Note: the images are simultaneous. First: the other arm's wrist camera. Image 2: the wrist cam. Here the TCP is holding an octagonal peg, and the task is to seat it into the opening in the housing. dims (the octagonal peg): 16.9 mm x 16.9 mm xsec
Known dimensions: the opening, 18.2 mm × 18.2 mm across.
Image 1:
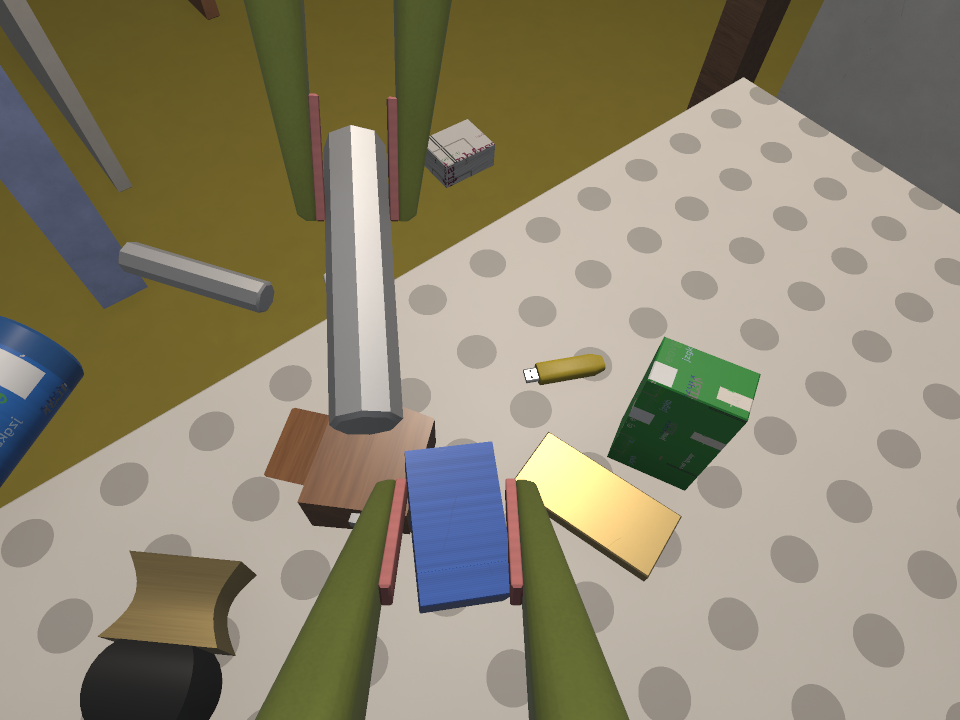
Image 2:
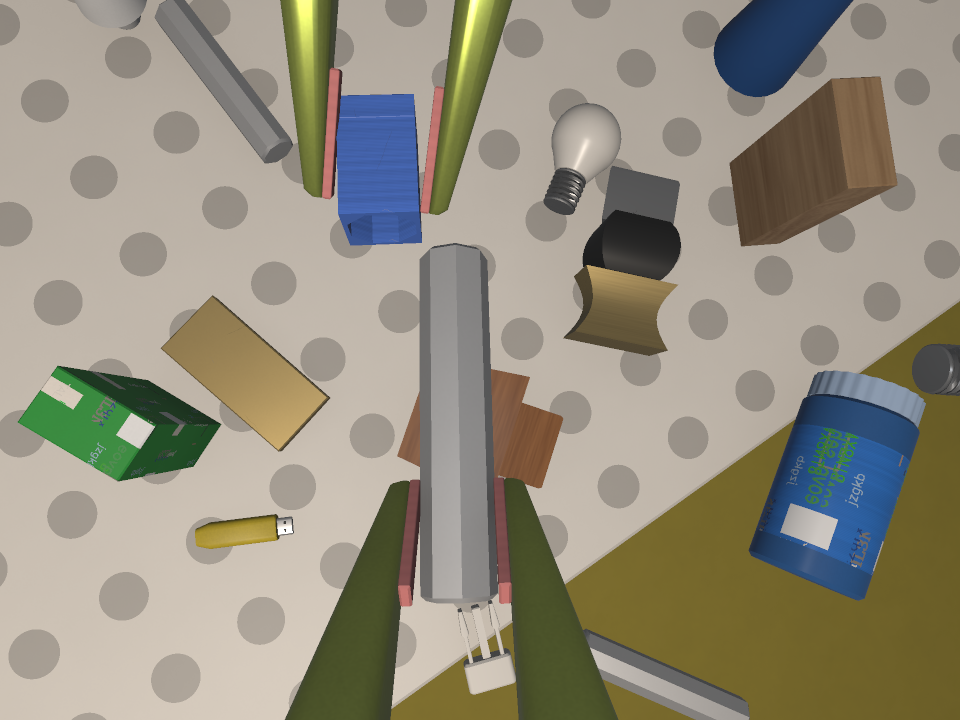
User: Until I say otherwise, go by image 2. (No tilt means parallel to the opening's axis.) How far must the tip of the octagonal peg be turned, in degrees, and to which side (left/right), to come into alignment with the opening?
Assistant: 2 degrees, left
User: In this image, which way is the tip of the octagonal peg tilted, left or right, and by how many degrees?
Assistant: Right, 2 degrees
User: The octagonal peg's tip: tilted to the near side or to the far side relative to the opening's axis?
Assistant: far side
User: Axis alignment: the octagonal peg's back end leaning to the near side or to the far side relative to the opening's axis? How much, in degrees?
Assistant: 3 degrees to the near side
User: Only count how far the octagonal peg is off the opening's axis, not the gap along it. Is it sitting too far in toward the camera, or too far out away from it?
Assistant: Too far in toward the camera
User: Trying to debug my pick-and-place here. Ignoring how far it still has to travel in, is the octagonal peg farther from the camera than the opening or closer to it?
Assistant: Closer
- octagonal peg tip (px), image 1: (366, 426)
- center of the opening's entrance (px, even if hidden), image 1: (446, 458)
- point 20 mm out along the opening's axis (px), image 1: (437, 385)
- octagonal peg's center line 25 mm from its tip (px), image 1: (362, 334)
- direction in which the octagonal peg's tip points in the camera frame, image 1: [0.11, 0.93, -0.36]
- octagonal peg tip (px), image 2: (453, 255)
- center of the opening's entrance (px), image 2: (382, 229)
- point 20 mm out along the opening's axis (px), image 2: (385, 299)
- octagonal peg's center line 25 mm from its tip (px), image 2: (455, 344)
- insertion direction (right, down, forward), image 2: [-0.06, -0.98, 0.20]
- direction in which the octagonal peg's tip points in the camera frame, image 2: [-0.03, -0.97, 0.25]
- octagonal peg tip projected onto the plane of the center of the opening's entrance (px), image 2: (451, 222)
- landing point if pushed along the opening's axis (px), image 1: (369, 464)
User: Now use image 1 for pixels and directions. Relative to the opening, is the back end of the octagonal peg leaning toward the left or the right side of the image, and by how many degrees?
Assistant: Toward the right side, 2 degrees
